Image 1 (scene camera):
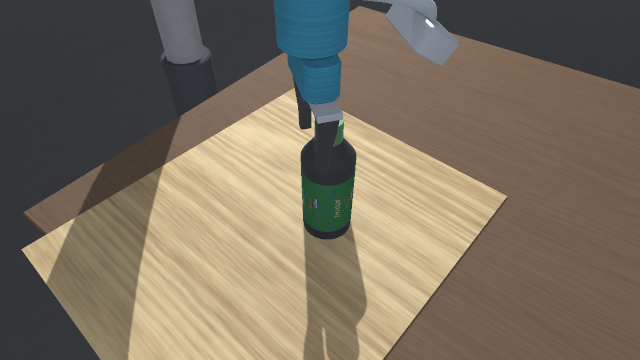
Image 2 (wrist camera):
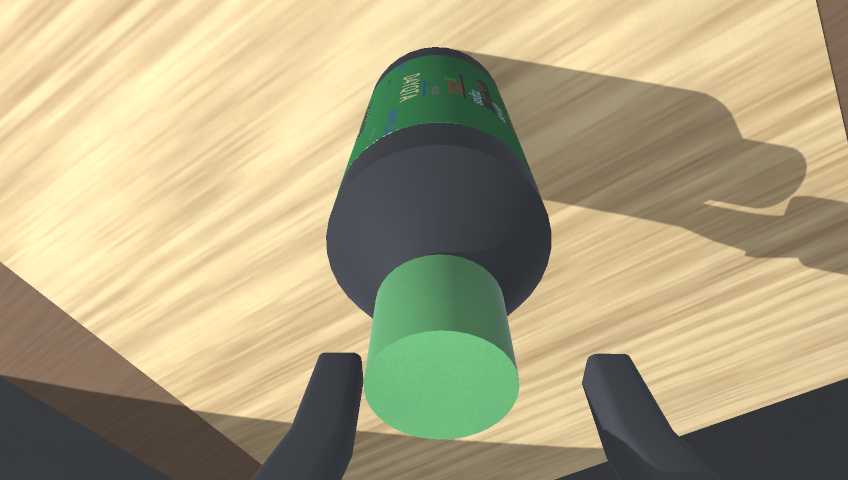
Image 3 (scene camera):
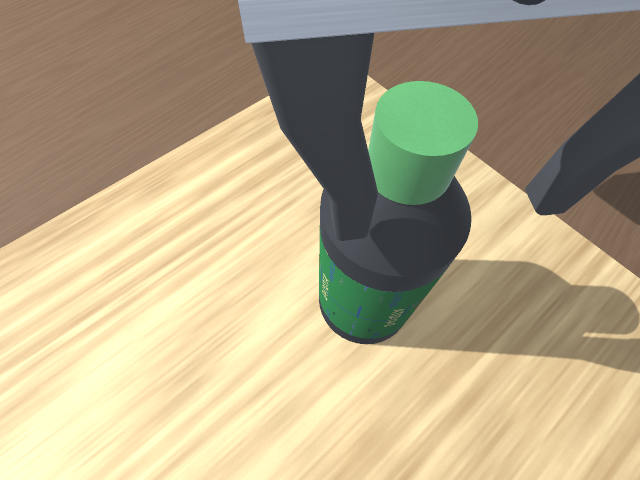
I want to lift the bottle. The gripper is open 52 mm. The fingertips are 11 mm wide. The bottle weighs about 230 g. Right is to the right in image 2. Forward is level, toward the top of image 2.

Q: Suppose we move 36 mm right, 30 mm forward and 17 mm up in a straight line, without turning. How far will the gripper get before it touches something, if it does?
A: About 10 mm
